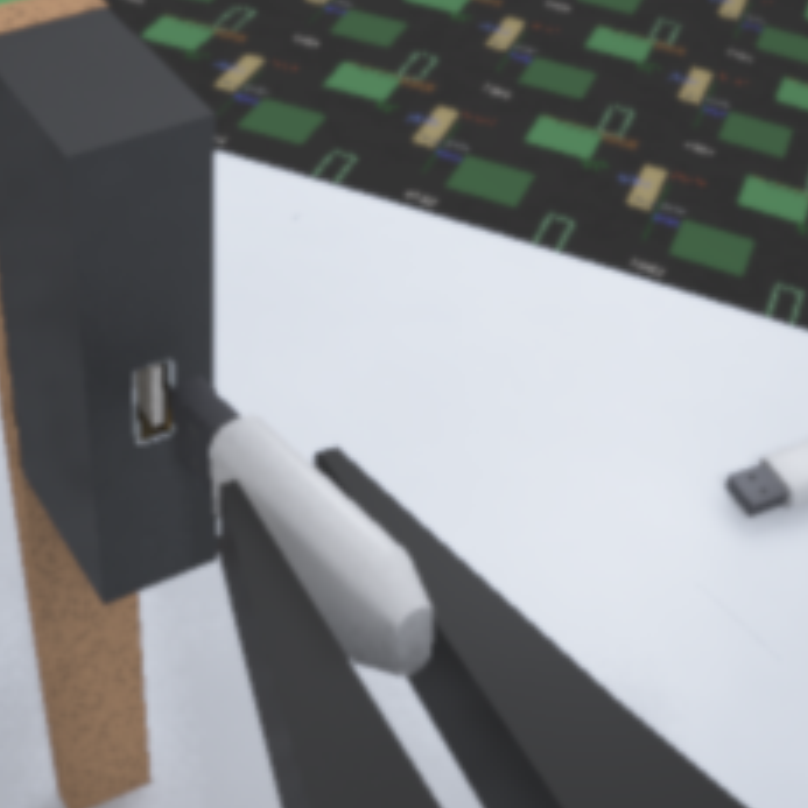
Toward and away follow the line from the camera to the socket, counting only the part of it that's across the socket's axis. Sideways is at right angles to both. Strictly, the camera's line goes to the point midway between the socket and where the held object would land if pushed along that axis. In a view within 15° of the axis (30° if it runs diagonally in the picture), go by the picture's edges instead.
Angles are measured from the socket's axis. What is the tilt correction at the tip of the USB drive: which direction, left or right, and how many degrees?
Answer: Right, 5.7°

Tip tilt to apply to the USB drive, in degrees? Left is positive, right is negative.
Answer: -5.7°

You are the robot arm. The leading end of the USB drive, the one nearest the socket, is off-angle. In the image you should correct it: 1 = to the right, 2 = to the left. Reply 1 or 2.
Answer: 1

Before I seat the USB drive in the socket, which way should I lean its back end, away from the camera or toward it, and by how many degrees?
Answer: Away from the camera, by 3.3 degrees.

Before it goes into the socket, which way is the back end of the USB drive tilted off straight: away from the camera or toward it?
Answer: The back end is tilted 3.3° toward the camera.

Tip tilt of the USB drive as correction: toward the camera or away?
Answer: As correction, the tip should be tilted 3.3° toward the camera.

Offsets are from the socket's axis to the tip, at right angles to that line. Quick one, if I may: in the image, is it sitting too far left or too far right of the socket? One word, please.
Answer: right

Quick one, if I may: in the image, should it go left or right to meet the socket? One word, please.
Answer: left
